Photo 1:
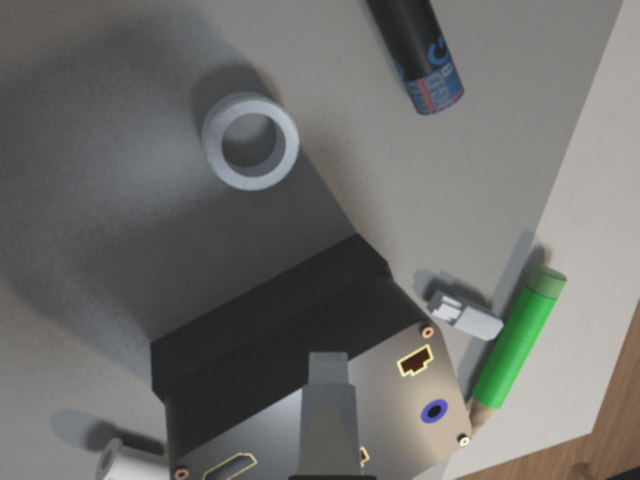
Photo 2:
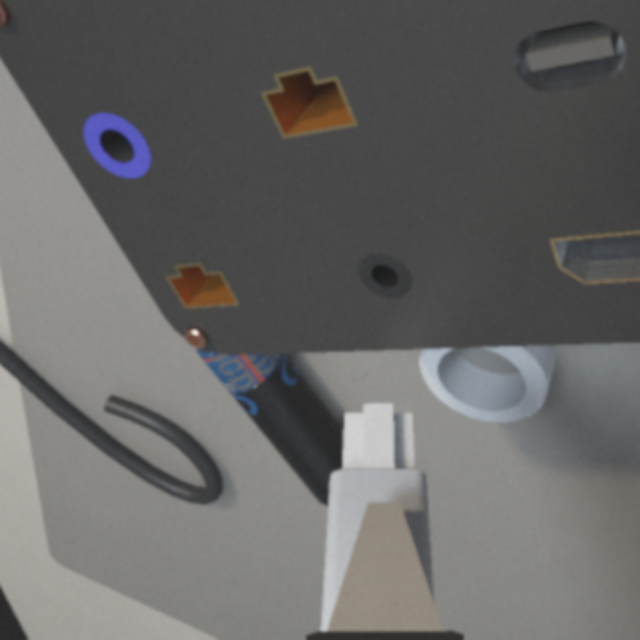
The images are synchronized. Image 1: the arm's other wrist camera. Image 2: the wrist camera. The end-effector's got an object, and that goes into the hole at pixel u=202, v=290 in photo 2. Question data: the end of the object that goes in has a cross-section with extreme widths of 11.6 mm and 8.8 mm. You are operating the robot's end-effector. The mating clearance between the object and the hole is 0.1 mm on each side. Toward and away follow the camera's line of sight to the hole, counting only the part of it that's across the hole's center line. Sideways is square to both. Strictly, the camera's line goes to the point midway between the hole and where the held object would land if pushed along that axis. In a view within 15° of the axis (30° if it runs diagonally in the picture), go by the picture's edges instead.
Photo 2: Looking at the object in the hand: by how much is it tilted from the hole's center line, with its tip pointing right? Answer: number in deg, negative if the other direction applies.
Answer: -15
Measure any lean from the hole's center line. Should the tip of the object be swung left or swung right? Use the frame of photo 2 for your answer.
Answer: It should be swung right.
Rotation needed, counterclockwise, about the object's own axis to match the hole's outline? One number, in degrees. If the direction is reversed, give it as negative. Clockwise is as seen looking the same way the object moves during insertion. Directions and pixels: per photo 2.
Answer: 20
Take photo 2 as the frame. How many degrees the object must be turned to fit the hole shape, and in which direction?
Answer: 20° counterclockwise
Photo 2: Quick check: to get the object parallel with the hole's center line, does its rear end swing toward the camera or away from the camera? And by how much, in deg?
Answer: 14° away
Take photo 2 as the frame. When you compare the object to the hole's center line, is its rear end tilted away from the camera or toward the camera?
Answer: Toward
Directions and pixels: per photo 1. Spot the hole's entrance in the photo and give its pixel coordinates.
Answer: (415, 360)
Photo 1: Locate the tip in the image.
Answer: (328, 359)
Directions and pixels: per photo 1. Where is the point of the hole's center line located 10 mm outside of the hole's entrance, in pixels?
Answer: (429, 378)
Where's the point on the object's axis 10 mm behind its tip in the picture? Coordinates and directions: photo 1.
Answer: (328, 384)
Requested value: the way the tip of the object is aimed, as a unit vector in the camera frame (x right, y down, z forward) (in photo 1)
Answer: [0.00, -0.53, 0.85]
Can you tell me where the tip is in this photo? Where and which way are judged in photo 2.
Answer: (378, 425)
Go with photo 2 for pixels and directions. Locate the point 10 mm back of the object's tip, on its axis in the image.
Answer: (378, 470)
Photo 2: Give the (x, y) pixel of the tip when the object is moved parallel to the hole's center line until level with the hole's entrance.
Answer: (390, 398)
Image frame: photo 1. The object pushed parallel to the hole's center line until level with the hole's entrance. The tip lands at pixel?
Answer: (321, 346)
